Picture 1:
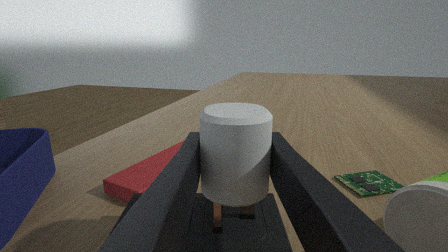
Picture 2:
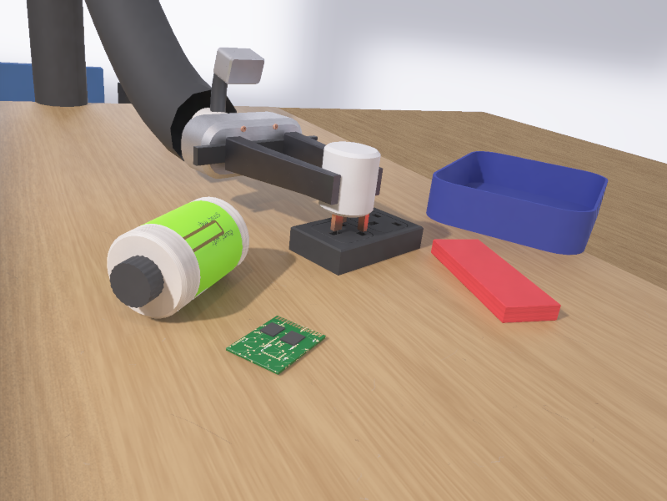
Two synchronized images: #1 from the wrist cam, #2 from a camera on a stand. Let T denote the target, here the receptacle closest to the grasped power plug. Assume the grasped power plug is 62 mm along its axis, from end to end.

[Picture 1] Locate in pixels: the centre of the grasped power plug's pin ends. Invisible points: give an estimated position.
(234, 211)

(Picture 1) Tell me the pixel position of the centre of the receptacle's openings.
(234, 216)

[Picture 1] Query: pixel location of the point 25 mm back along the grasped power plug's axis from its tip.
(234, 173)

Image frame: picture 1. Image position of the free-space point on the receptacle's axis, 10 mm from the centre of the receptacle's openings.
(234, 201)

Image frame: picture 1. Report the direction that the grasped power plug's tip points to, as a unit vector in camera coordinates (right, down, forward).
[0.00, 0.96, 0.28]

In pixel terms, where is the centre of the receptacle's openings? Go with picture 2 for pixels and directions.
(342, 231)

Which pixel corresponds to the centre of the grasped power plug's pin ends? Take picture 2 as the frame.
(342, 228)

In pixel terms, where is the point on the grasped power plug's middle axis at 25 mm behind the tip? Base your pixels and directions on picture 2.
(346, 196)

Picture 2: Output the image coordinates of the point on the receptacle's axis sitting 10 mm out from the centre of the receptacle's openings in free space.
(343, 218)

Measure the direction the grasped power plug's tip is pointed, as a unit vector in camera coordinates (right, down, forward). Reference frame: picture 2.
[-0.11, 0.91, 0.39]

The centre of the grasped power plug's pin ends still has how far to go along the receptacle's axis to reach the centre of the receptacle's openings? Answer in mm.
2.6 mm

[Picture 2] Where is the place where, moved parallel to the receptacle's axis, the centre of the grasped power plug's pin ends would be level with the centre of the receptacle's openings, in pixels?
(342, 231)

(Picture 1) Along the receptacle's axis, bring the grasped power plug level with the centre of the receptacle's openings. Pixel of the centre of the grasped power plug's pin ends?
(234, 215)

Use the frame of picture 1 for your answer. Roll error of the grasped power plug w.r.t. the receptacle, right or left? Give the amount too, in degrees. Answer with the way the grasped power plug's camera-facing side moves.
0°

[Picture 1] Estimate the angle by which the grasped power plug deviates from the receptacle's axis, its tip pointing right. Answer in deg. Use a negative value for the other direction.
0
